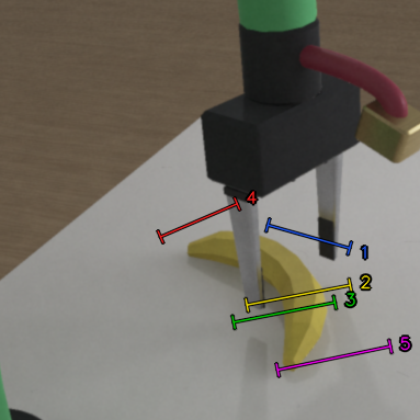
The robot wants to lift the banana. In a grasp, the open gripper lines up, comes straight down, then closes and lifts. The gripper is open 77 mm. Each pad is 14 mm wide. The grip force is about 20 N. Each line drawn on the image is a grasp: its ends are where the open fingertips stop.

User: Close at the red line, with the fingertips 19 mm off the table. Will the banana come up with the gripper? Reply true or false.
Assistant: false
